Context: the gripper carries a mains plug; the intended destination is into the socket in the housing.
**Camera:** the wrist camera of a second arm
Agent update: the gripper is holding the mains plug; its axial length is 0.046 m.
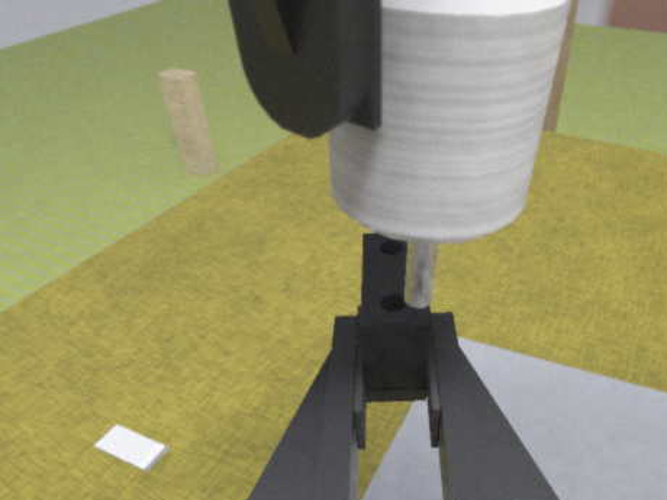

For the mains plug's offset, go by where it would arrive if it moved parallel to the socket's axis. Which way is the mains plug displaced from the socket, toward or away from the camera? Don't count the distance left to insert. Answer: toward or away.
toward
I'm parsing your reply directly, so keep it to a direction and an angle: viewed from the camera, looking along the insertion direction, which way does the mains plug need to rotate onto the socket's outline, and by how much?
counterclockwise 6°
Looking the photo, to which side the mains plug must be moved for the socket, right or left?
Left
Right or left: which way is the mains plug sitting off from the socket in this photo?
right
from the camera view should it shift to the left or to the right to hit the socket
to the left
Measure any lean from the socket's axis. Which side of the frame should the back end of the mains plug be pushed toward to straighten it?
Left
